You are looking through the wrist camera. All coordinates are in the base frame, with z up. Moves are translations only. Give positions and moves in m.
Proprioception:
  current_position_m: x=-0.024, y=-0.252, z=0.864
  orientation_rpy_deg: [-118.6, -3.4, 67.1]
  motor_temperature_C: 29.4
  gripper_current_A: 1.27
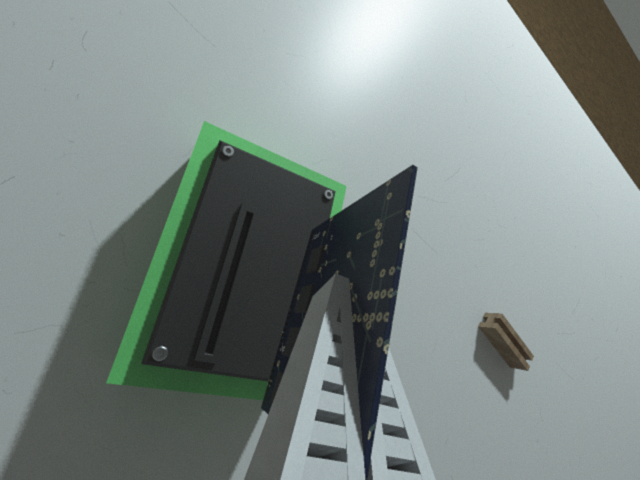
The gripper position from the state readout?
x=-0.024, y=-0.252, z=0.864
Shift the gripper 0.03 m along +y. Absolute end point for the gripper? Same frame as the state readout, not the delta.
x=-0.024, y=-0.222, z=0.864
